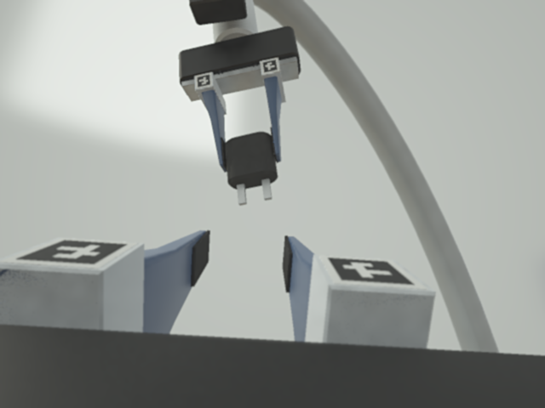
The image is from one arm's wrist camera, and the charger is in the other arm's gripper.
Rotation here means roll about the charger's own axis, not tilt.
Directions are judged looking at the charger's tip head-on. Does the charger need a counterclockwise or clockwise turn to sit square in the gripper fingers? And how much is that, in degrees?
clockwise, 3 deg
